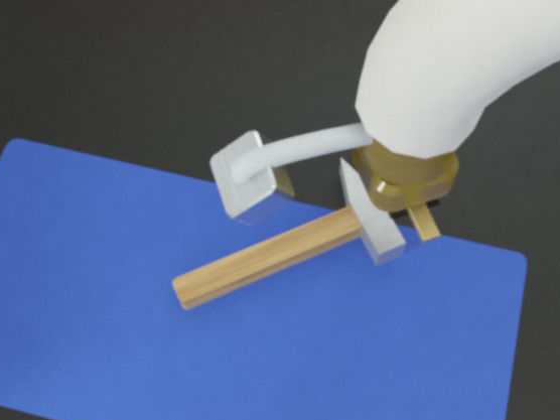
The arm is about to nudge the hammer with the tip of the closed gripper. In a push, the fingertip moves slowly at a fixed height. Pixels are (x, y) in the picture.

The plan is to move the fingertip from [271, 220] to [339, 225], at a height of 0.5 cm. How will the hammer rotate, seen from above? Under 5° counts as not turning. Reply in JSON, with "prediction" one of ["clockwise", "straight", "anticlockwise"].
{"prediction": "anticlockwise"}
